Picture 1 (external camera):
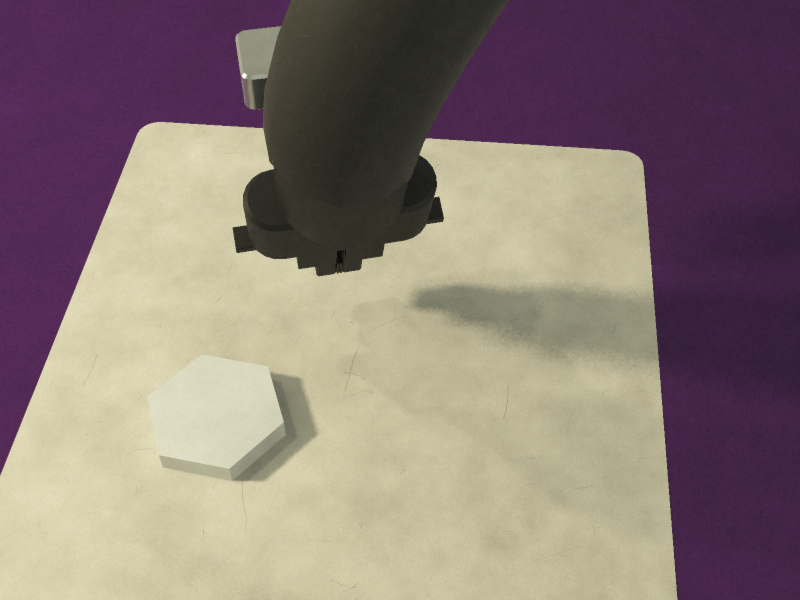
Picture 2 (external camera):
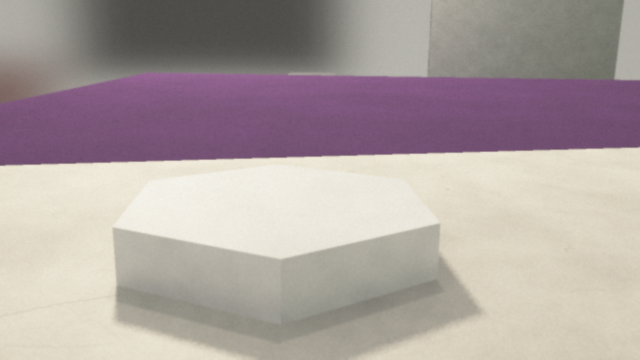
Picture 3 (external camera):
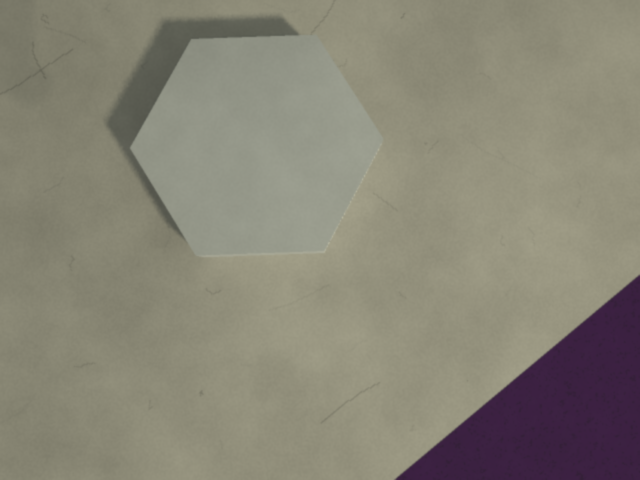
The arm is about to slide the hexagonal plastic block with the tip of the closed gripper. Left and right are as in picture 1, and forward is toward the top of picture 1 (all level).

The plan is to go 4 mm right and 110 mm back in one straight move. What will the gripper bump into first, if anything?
Nothing
